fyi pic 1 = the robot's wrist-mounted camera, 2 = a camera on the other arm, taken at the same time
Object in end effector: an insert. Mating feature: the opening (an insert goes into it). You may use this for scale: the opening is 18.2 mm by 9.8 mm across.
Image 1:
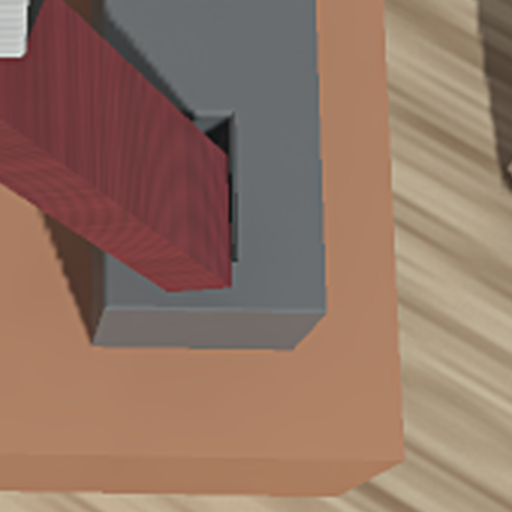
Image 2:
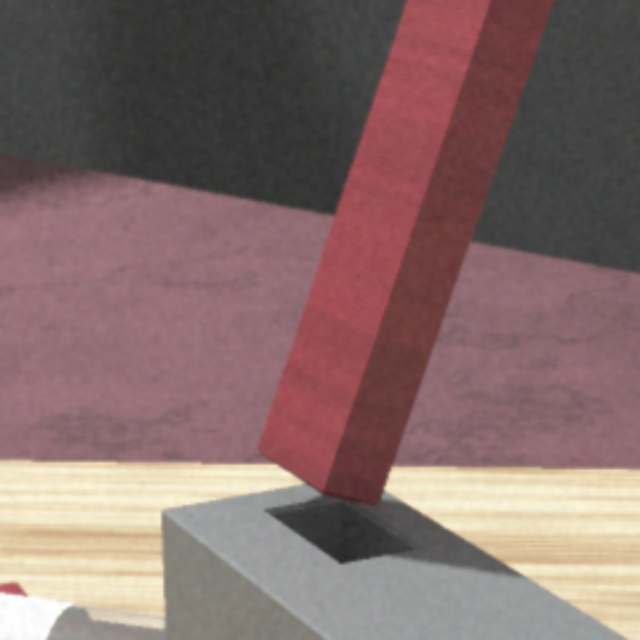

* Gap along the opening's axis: 4 mm
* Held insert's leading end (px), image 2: (315, 480)
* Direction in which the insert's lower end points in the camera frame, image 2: [-0.29, 0.94, 0.16]
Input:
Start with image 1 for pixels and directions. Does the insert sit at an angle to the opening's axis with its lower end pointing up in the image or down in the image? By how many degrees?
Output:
Down, 1 degree
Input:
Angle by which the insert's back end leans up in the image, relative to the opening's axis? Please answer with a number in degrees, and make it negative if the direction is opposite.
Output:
1
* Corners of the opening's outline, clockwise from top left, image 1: (152, 113), (230, 114), (233, 256), (154, 255)
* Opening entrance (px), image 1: (192, 184)
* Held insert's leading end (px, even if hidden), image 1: (198, 224)
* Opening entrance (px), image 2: (342, 528)
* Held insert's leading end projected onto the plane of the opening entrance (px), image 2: (315, 512)
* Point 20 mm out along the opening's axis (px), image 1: (210, 142)
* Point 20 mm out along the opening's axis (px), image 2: (340, 366)
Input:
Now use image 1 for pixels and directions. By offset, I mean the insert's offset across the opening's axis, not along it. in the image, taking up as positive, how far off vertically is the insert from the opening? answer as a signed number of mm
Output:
-6 mm
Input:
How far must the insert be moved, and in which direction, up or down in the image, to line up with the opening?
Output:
6 mm up
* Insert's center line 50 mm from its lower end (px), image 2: (451, 79)
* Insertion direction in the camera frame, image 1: [0.00, 0.31, 0.95]
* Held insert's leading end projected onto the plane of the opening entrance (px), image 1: (195, 231)
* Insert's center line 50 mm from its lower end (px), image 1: (63, 117)
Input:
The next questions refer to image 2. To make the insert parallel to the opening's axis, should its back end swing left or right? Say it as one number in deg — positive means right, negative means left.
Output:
-19
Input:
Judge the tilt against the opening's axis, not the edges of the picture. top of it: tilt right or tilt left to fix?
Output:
left
